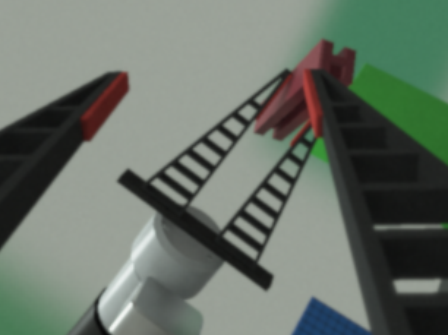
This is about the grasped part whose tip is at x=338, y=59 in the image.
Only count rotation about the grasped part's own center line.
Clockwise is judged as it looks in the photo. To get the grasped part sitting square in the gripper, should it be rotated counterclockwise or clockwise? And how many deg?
Clockwise, 22 degrees
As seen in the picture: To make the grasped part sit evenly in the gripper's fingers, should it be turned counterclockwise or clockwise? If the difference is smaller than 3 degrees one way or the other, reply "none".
Clockwise
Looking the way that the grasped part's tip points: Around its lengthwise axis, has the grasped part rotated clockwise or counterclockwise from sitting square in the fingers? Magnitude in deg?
Clockwise, 22 degrees
